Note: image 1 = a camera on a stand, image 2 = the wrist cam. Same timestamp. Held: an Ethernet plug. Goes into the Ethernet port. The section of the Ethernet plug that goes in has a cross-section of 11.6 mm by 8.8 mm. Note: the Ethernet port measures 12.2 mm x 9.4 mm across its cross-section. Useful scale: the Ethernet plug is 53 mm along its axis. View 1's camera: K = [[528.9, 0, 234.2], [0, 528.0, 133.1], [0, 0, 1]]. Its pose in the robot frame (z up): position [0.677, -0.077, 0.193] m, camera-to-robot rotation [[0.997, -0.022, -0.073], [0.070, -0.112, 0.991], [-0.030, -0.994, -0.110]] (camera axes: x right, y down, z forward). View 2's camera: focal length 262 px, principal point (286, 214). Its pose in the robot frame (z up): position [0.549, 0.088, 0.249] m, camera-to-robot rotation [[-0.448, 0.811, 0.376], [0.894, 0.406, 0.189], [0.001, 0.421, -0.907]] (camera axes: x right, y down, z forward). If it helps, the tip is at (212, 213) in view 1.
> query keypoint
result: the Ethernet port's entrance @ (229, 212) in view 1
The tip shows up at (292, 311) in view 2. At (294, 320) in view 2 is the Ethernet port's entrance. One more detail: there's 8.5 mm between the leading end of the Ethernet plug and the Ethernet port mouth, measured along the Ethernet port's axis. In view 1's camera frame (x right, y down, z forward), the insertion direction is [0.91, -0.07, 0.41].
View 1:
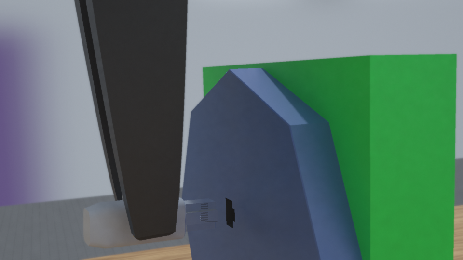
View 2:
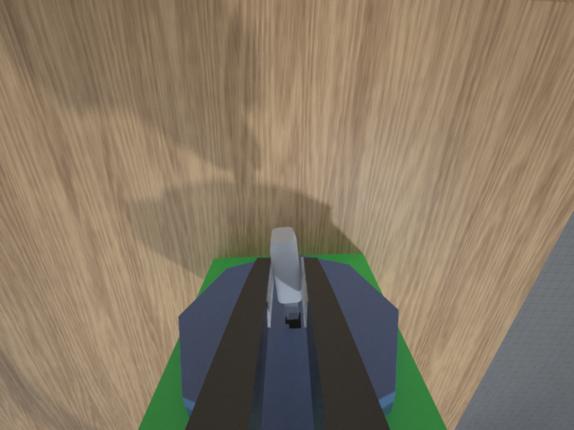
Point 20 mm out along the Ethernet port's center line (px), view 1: (186, 219)
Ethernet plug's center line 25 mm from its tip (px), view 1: (157, 219)
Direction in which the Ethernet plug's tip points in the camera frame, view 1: [0.88, -0.03, 0.48]
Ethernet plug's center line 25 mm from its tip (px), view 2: (288, 278)
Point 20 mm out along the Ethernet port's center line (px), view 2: (293, 294)
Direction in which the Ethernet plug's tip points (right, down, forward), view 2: [0.11, 0.88, 0.47]
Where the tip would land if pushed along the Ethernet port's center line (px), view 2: (293, 322)
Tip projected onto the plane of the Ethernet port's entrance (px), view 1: (230, 210)
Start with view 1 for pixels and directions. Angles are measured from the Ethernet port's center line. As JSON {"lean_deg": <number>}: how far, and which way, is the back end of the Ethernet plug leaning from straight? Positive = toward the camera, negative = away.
{"lean_deg": 4}
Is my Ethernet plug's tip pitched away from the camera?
Yes.
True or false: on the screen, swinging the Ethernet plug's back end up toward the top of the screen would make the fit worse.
True
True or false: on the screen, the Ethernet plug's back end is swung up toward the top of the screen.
True
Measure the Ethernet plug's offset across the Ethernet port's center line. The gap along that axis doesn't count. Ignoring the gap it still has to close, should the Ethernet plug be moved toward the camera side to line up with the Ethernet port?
No
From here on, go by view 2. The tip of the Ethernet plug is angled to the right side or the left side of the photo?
It is angled to the right side.
